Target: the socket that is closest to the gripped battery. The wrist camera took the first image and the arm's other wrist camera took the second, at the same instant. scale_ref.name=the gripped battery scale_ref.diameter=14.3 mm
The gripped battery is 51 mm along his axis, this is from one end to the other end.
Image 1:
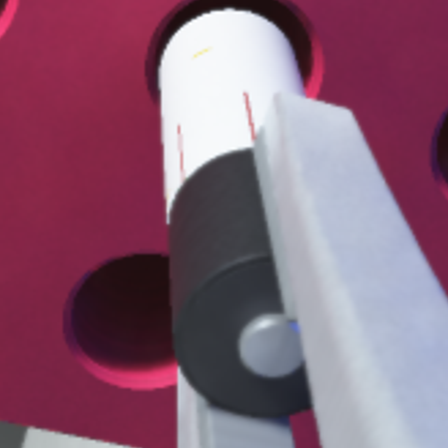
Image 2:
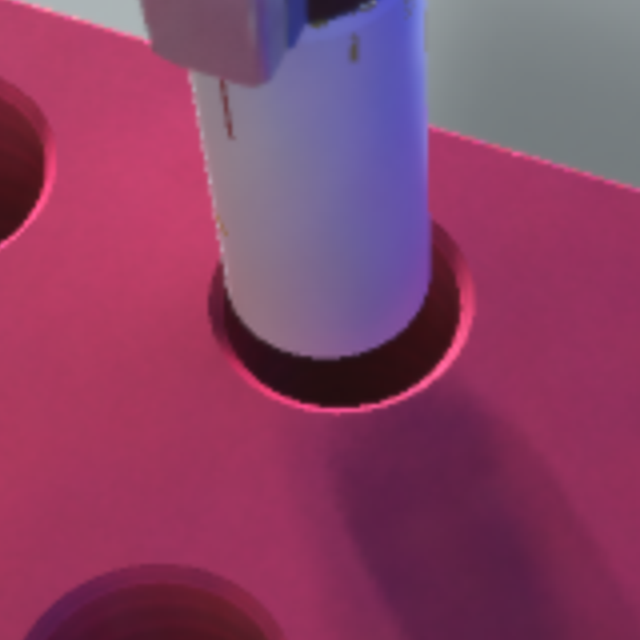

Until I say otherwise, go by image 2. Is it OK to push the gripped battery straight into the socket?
Yes. It's lined up and straight, so push it straight in.
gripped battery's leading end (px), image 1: (228, 73)
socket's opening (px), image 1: (235, 68)
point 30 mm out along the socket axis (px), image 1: (260, 201)
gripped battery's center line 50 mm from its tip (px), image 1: (273, 340)
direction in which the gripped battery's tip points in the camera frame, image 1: [-0.12, -0.44, 0.89]
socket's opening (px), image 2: (341, 298)
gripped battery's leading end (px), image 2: (328, 275)
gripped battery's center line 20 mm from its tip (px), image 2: (309, 80)
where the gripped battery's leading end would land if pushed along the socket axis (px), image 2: (330, 293)
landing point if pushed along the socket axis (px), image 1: (227, 65)
